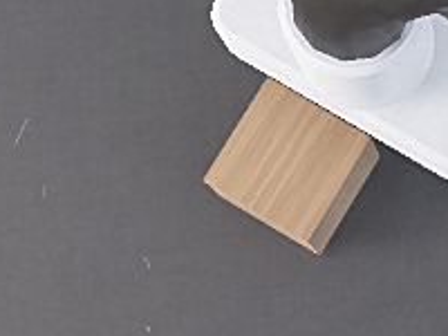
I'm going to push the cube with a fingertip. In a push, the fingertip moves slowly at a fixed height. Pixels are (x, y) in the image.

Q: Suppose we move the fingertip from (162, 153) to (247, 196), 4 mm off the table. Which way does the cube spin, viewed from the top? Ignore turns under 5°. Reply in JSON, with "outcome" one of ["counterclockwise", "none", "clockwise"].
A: {"outcome": "counterclockwise"}
